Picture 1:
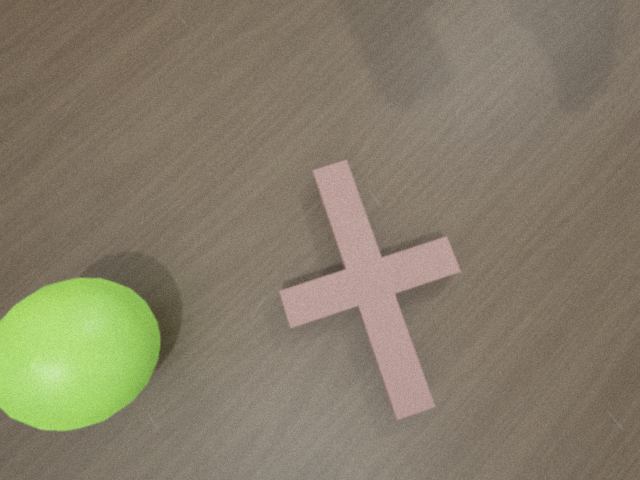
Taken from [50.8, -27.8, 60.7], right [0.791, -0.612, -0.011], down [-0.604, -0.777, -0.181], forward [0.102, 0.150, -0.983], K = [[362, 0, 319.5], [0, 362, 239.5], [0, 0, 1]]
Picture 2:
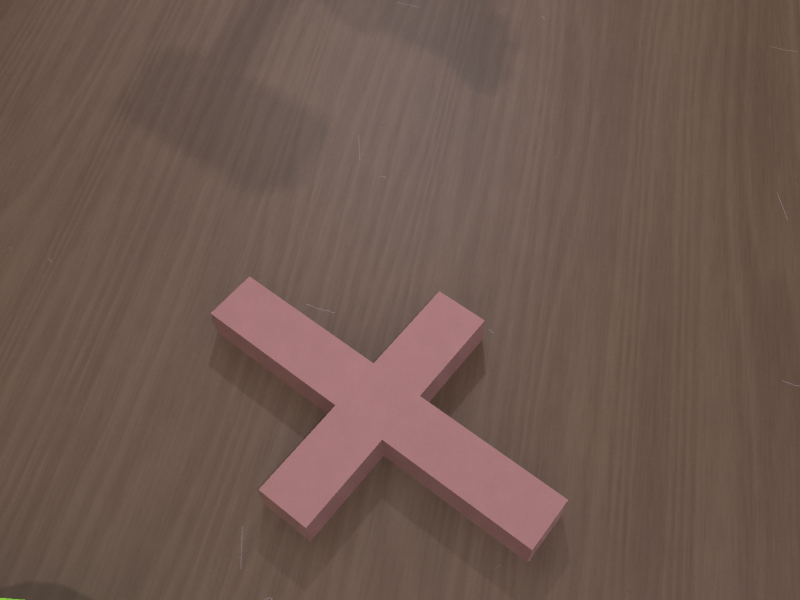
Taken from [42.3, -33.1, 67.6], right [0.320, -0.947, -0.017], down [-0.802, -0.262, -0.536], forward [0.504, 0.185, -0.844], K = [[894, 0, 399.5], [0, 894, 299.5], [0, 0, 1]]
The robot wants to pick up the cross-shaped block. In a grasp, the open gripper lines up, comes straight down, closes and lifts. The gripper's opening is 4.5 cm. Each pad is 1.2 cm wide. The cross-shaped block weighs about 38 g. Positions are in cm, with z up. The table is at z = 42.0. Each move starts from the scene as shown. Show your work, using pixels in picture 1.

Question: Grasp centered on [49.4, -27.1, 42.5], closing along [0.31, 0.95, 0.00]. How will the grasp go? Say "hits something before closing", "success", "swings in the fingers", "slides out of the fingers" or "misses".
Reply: Open fingertips: [279, 269] and [309, 356]
Their height above the table: 0.5 cm
Way in: clear.
The fingers overlap it by 0.7 cm from their tips.
Width at the pads: 1.7 cm
Once gripped, the pads press on it head-on.
Weight: about 38 g
Center of mass: [368, 282], 3.9 cm horizontally from the middle of where it's gripped
The pads can hold that.
Answer: success

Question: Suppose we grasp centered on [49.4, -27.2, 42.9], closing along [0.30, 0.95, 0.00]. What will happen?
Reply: Open fingertips: [277, 268] and [308, 358]
Their height above the table: 0.9 cm
Way in: clear.
The fingers overlap it by 0.3 cm from their tips.
Width at the pads: 1.7 cm
Once gripped, the pads press on it head-on.
Weight: about 38 g
Center of mass: [368, 282], 3.9 cm horizontally from the middle of where it's gripped
The pads can hold that.
Answer: It's held firmly, and lifts cleanly.

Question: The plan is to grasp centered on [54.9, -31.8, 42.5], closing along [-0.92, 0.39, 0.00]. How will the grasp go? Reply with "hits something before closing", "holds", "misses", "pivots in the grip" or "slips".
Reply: Open fingertips: [396, 331] and [484, 307]
Their height above the table: 0.5 cm
Way in: a finger hits the cross-shaped block at [395, 320].
Answer: hits something before closing

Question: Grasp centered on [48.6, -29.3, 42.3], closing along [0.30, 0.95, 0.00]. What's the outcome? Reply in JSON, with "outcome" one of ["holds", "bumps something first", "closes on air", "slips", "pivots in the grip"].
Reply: Open fingertips: [292, 313] and [323, 403]
Their height above the table: 0.3 cm
Way in: a finger hits the cross-shaped block at [301, 308].
Answer: {"outcome": "bumps something first"}

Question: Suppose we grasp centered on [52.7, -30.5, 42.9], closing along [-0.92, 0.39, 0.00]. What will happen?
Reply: Open fingertips: [344, 339] and [435, 315]
Their height above the table: 0.9 cm
Way in: clear.
The fingers overlap it by 0.3 cm from their tips.
Width at the pads: 1.8 cm
Once gripped, the pads press on it head-on.
Weight: about 38 g
Center of mass: [368, 282], 2.4 cm horizontally from the middle of where it's gripped
The pads can hold that.
Answer: It's held firmly, and lifts cleanly.

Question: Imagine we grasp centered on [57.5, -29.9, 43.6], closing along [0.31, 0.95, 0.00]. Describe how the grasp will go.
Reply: Open fingertips: [444, 210] and [483, 298]
Their height above the table: 1.6 cm
Way in: clear.
Between the pads: nothing. They close 0.4 cm short of it.
Answer: The fingers miss it, and close on air.

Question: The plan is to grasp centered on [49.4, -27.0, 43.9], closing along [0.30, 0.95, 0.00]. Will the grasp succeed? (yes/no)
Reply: Open fingertips: [272, 264] and [305, 359]
Their height above the table: 1.9 cm
Way in: clear.
Between the pads: nothing. They close 0.7 cm short of it.
Answer: no
